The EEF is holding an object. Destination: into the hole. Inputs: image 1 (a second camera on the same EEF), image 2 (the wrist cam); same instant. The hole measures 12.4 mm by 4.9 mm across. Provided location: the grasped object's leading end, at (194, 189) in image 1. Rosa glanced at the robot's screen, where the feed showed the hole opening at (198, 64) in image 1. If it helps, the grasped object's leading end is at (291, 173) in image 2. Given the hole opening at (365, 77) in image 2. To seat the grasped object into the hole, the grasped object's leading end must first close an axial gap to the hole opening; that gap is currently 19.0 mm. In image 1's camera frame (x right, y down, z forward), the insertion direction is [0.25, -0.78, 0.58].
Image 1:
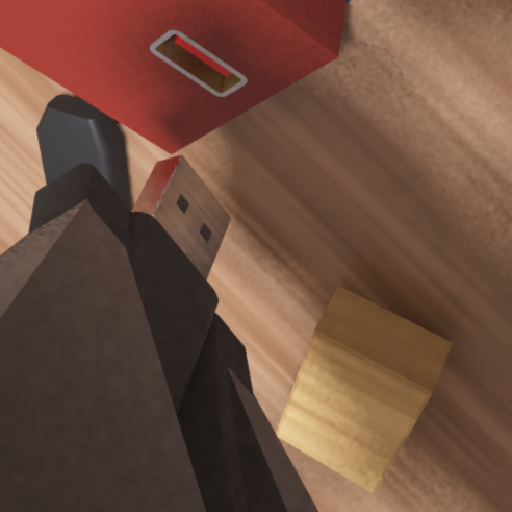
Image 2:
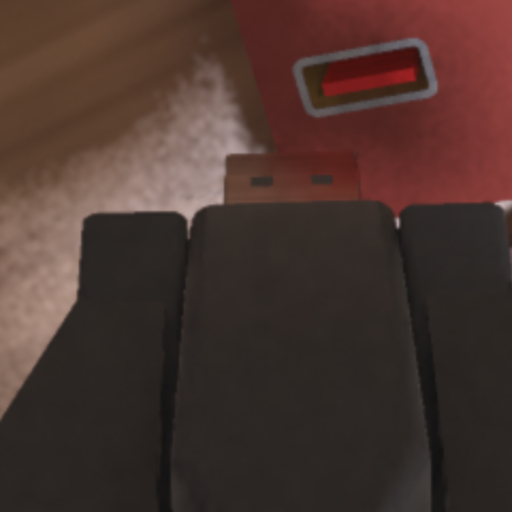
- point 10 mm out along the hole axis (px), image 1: (184, 119)
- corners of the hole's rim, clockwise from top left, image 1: (154, 48), (174, 33), (242, 79), (220, 93)
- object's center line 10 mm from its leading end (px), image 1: (168, 246)
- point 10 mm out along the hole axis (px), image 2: (350, 121)
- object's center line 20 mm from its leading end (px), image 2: (295, 289)
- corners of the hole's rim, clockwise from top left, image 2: (300, 66), (418, 44), (430, 89), (313, 110)
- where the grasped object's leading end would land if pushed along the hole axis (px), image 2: (325, 84)
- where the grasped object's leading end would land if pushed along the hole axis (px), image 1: (220, 79)
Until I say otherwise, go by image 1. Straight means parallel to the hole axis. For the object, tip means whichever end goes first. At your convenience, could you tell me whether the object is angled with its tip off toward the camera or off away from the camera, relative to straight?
Away
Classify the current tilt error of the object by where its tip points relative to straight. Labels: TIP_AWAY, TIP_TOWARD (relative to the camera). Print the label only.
TIP_AWAY
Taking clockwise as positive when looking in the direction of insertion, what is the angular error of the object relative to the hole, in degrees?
14°
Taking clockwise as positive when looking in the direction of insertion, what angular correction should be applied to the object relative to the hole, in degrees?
-14°
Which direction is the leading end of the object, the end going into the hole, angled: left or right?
right
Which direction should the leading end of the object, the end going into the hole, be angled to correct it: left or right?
left
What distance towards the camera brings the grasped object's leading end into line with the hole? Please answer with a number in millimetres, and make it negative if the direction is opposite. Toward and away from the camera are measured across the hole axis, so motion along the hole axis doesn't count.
+2.1
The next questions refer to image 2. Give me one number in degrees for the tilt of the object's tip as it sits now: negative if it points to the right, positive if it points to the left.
+11°
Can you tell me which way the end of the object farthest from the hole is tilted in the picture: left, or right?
Right
